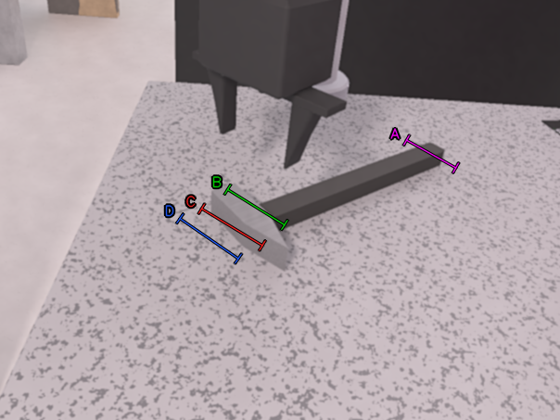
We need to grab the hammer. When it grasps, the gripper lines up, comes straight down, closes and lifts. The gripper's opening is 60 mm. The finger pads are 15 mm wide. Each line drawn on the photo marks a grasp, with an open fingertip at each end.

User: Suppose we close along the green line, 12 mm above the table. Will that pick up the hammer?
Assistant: Yes
